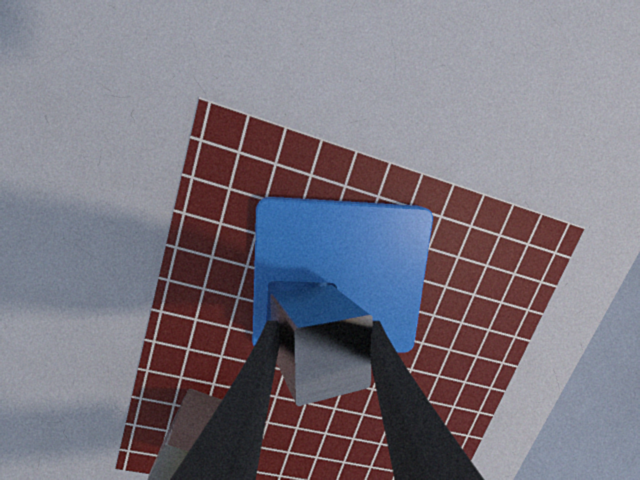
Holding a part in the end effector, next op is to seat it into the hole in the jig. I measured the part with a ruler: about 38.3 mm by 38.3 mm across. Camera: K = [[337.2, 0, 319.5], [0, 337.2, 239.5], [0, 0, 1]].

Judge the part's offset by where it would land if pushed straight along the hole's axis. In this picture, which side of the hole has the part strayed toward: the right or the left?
It has strayed toward the right.

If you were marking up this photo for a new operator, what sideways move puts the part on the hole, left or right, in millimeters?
Left, 1.2 mm

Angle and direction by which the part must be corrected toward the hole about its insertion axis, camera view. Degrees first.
4° clockwise

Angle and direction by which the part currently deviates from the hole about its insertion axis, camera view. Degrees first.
4° counterclockwise

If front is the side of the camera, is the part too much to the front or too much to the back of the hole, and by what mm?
Too much to the front, 1.3 mm.

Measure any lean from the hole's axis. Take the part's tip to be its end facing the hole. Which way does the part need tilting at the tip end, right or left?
Right

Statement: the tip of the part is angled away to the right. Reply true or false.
false

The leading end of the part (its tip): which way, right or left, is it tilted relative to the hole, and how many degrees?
Left, 16°
